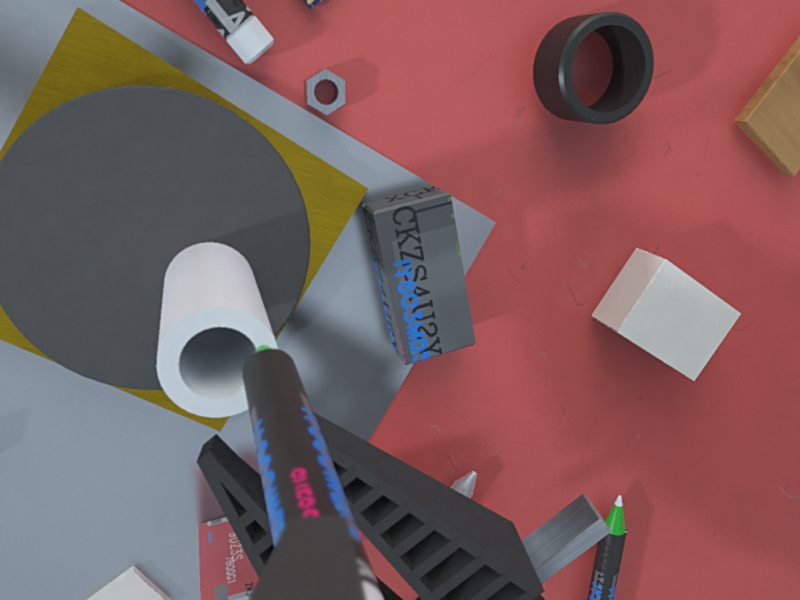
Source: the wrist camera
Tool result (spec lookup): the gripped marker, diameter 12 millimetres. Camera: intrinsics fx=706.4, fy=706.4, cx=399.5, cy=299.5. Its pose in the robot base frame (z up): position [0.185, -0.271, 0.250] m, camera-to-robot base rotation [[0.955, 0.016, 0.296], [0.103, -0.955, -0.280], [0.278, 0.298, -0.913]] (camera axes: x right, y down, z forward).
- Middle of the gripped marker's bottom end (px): (261, 345)
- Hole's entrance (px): (219, 363)
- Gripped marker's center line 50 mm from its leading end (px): (289, 442)
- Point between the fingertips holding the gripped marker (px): (320, 573)
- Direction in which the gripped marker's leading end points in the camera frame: [-0.28, -0.30, 0.91]
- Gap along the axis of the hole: 2 mm
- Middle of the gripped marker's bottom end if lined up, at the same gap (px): (219, 366)
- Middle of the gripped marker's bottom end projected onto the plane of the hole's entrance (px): (261, 342)
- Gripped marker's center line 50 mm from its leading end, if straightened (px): (289, 442)

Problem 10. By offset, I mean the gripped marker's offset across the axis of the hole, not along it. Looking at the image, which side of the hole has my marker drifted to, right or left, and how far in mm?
Right, 11 mm

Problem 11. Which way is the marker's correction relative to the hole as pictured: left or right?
Left

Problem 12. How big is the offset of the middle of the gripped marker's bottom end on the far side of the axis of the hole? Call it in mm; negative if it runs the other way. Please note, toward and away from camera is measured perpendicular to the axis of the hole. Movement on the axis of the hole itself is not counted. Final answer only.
-3

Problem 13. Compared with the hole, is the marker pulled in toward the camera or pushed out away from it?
Pulled in

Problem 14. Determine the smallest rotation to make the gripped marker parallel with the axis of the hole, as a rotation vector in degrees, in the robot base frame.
[0, 0, 0]

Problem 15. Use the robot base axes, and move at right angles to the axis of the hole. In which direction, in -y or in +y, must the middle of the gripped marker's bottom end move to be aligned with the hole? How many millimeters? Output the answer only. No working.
-y, 6 mm

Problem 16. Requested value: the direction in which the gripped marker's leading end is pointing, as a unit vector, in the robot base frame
[0.00, 0.00, -1.00]

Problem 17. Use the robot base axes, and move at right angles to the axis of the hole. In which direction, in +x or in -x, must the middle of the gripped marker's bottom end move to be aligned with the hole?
-x
